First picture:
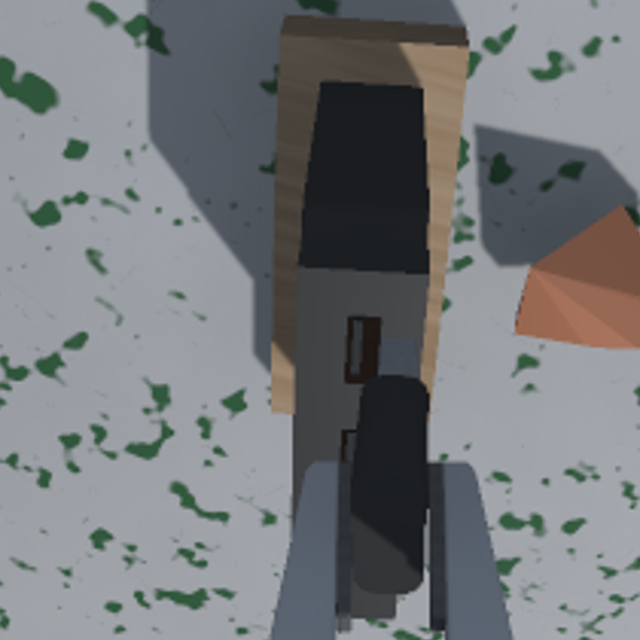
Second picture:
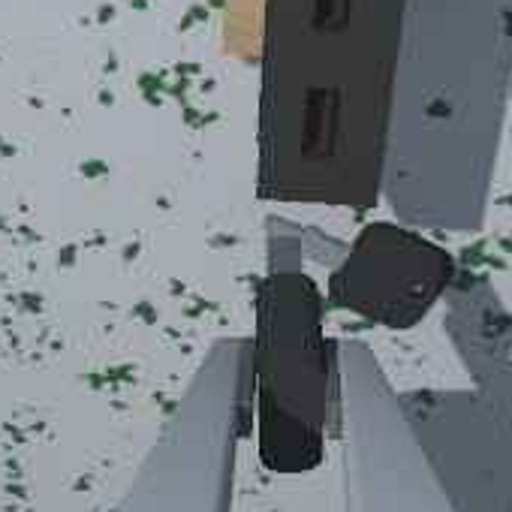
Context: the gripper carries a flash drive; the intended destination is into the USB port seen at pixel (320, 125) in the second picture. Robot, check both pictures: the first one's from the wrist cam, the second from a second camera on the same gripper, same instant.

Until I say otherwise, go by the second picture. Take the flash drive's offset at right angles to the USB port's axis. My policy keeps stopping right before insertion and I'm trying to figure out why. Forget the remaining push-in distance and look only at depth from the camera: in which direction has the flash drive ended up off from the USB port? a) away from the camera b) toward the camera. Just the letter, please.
a

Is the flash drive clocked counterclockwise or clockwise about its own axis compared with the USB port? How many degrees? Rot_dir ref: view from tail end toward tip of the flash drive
counterclockwise, 4°

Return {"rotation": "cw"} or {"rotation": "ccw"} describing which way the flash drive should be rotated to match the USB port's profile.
{"rotation": "cw"}

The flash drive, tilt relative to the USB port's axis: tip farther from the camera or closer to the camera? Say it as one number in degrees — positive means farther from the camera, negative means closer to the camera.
-1

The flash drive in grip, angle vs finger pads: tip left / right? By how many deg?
left, 3°
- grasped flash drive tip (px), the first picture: [399, 375]
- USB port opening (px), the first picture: [362, 350]
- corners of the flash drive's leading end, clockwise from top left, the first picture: [381, 336], [417, 337], [416, 413], [381, 412]
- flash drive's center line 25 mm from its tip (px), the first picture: [389, 509]
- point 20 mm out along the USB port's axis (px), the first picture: [359, 438]
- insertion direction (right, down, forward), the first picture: [-0.02, -0.44, 0.90]
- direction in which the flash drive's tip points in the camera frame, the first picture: [0.02, -0.42, 0.91]
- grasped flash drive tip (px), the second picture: [283, 270]
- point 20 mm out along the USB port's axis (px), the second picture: [323, 198]
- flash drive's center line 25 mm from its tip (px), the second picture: [290, 395]
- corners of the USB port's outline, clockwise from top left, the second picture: [307, 86], [341, 89], [333, 162], [300, 159]
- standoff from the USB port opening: 21.0 mm
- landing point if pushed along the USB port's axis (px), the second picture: [285, 188]
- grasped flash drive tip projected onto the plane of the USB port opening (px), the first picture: [398, 287]
